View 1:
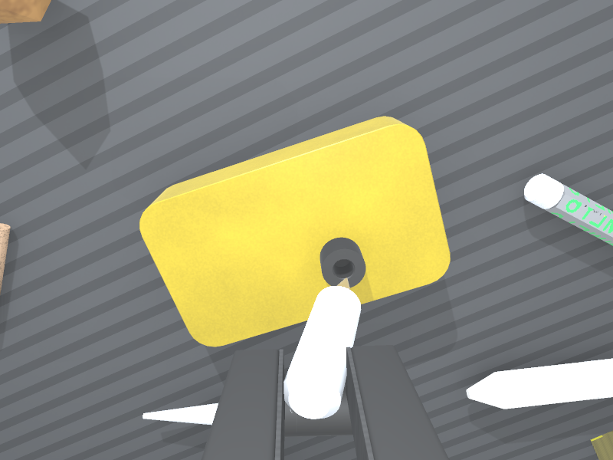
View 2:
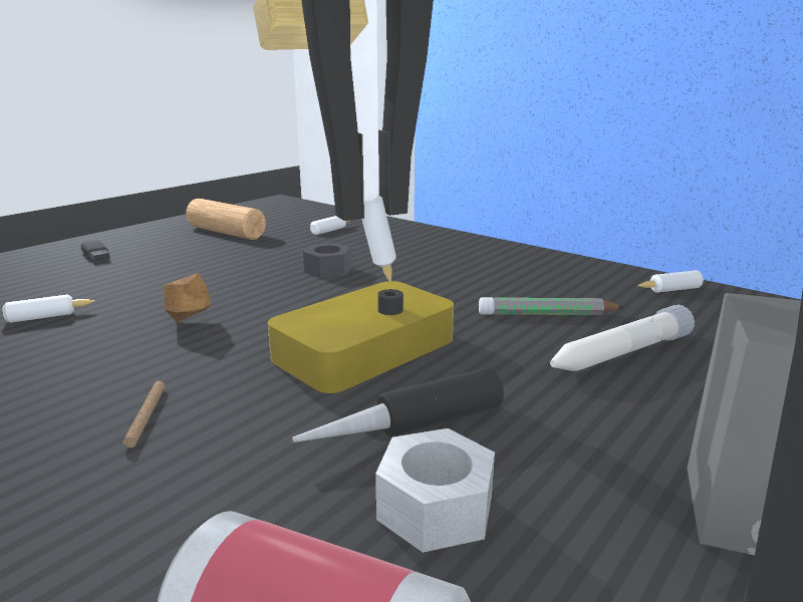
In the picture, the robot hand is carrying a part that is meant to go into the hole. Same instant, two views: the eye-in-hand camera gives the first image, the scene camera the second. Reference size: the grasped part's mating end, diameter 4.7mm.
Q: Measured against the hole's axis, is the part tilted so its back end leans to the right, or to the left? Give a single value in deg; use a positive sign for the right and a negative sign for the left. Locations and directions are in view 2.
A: -12
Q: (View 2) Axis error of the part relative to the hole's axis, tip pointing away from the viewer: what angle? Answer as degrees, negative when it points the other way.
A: 10
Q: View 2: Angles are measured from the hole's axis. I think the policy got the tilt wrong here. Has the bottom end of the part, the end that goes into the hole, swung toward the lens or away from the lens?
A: away
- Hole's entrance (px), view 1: [343, 269]
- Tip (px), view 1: [346, 278]
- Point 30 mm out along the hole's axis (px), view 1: [356, 320]
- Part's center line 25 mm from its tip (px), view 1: [331, 328]
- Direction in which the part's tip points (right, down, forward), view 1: [0.23, -0.40, 0.89]
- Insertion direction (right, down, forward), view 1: [-0.03, -0.35, 0.94]
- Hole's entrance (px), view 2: [390, 293]
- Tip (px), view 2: [390, 282]
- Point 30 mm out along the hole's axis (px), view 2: [390, 240]
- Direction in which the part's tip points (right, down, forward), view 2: [0.20, 0.83, 0.53]
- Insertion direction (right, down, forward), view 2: [0.00, 0.93, 0.38]
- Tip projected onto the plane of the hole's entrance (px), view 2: [390, 293]
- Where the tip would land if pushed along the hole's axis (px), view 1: [343, 269]
